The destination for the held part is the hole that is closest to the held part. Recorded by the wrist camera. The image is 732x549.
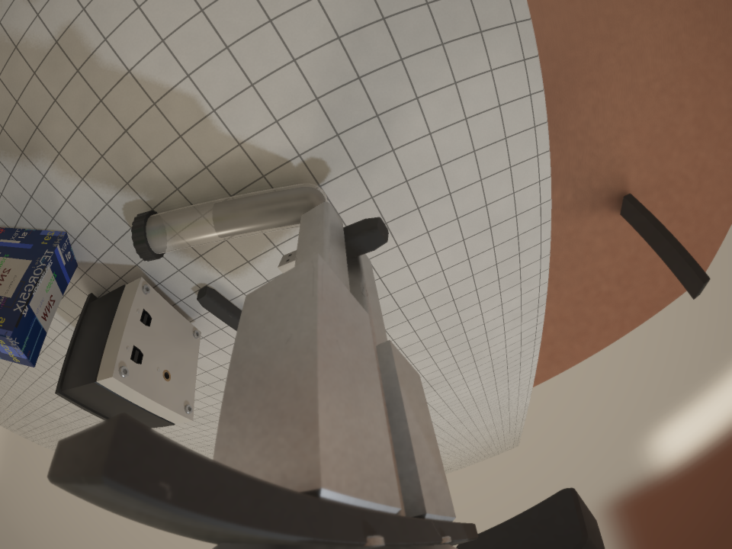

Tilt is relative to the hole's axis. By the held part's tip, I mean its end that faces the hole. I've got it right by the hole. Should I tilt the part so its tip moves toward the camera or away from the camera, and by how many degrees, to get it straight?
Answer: Tip toward the camera, 21°
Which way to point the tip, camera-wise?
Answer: Toward the camera.
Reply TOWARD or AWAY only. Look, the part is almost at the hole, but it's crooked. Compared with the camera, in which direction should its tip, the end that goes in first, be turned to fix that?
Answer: TOWARD
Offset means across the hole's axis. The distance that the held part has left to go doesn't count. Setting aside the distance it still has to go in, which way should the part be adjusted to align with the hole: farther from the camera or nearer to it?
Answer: Nearer
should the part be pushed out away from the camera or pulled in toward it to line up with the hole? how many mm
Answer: pulled in toward the camera, 3.9 mm
